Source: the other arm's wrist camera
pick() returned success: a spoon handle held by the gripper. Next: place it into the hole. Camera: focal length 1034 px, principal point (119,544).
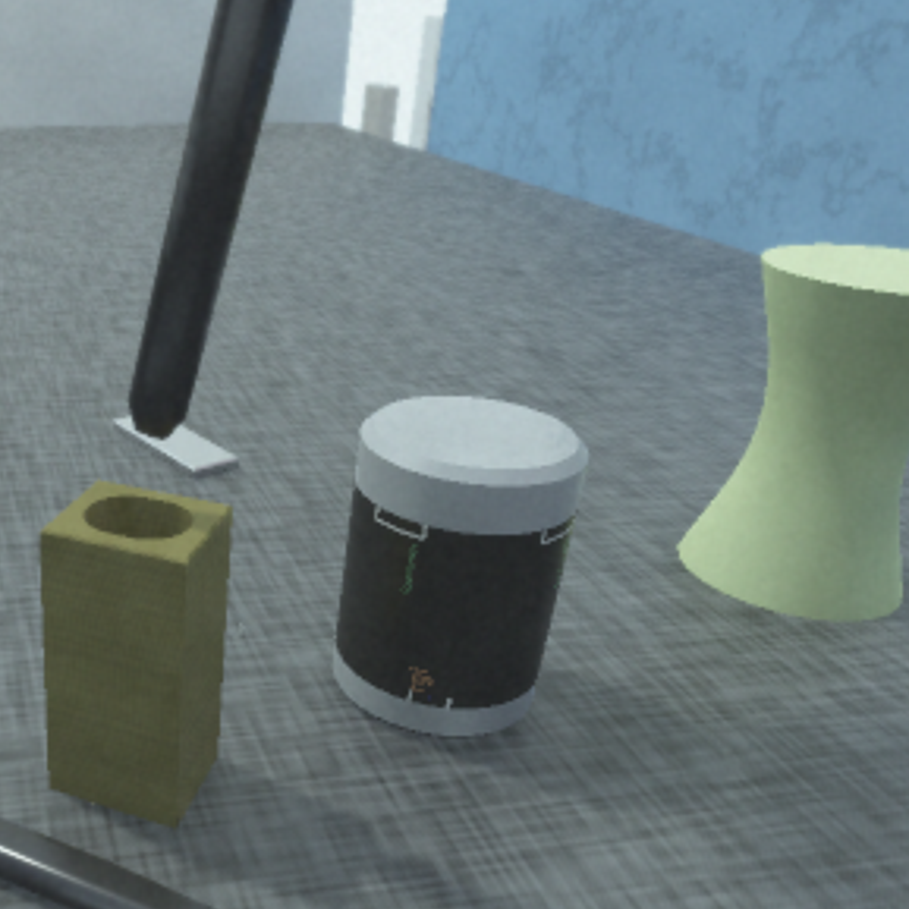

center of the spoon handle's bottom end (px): (151,431)
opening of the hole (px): (138,516)
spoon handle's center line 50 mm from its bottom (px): (238,71)
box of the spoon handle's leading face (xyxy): [134, 423, 169, 439]
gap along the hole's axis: 12 mm
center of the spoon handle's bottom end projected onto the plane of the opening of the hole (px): (150,504)
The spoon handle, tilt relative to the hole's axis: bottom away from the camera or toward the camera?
away
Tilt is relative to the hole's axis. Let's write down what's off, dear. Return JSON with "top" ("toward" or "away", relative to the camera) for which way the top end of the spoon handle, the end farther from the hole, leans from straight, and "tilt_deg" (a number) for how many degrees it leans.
{"top": "toward", "tilt_deg": 5}
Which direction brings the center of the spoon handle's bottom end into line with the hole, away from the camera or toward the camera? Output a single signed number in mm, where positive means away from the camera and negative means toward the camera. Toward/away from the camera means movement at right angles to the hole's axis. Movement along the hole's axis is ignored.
-4
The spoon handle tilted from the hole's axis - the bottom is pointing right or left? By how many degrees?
left, 11 degrees
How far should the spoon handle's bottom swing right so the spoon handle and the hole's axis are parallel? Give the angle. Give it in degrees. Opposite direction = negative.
11
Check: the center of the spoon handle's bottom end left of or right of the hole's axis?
right
